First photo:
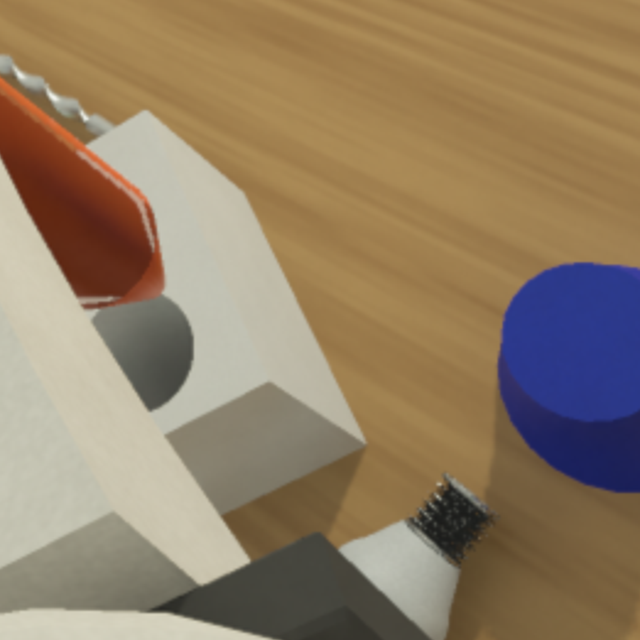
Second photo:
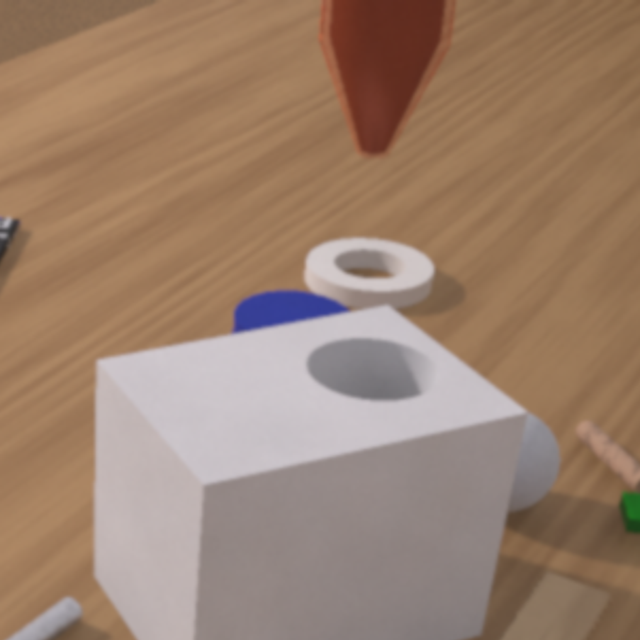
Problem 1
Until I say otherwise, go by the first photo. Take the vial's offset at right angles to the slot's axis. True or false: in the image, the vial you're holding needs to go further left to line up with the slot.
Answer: True

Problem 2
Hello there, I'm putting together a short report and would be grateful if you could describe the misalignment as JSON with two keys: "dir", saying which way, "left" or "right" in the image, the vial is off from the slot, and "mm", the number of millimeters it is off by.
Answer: {"dir": "right", "mm": 22.6}

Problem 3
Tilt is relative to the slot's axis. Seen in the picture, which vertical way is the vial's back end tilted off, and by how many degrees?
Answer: Up, 2°

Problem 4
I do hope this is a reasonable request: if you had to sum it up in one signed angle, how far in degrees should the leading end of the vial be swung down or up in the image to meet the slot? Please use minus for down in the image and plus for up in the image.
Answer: +2°
